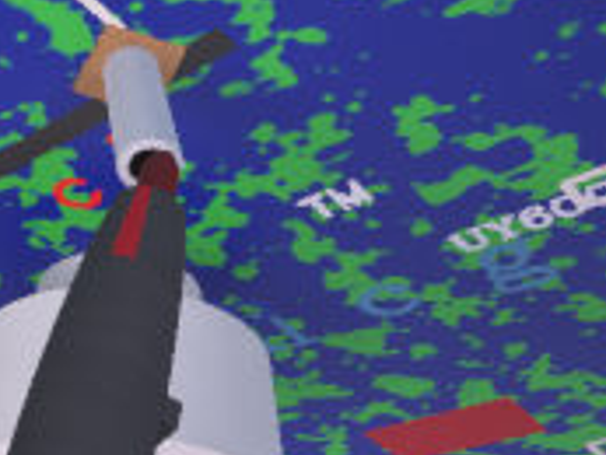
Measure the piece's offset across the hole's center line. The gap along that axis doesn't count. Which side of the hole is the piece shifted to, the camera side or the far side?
The camera side, 1.6 mm.
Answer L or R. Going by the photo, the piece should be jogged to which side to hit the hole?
L
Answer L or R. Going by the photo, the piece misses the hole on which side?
R
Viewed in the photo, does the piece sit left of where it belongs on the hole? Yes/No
No
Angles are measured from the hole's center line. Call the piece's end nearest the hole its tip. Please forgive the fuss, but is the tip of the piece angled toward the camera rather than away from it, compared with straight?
Yes
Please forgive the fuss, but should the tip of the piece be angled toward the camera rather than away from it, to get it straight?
No
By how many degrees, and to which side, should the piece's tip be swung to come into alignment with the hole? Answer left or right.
21 degrees, left
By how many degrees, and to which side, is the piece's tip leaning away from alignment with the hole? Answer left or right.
21 degrees, right
